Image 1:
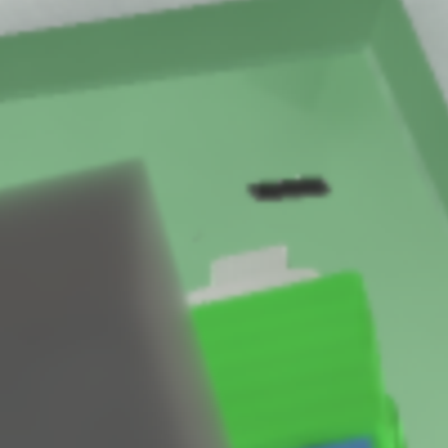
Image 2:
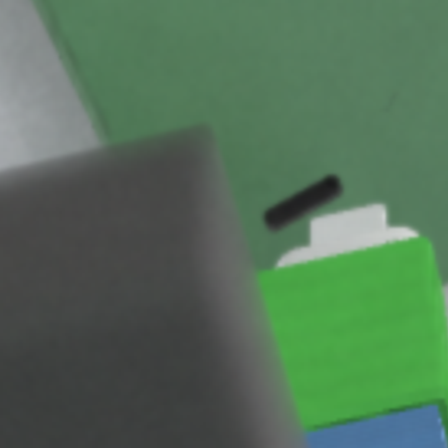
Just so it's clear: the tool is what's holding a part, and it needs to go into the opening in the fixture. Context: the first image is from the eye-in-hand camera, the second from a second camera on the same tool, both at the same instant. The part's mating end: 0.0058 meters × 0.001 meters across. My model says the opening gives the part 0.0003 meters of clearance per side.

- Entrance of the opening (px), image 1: [288, 189]
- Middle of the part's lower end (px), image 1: [250, 257]
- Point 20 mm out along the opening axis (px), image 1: [219, 386]
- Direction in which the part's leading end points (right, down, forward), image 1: [-0.04, -0.41, 0.91]
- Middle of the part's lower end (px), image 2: [347, 216]
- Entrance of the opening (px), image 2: [303, 203]
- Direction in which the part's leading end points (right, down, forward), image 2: [-0.04, -0.41, 0.91]
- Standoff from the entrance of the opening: 7 mm
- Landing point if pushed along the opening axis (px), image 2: [318, 189]
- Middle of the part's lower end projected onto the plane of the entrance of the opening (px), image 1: [272, 195]
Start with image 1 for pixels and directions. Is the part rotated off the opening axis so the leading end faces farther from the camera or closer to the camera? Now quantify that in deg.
Farther, 18°
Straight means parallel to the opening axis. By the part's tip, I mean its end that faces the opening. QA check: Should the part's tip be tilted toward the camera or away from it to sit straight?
The tip should be tilted 18° toward the camera.
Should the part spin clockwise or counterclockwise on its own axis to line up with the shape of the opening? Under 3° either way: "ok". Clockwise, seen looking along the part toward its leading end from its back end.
Counterclockwise
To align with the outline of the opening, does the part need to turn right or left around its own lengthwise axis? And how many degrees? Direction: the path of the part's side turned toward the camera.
Left, 7°
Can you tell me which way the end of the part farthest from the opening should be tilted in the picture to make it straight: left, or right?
Left
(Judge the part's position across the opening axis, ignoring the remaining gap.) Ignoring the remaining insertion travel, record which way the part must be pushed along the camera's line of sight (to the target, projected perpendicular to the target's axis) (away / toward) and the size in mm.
Toward, 1 mm
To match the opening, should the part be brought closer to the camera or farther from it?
Closer
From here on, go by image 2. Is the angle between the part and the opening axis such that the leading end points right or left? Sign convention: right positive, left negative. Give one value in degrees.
16
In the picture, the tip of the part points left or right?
right
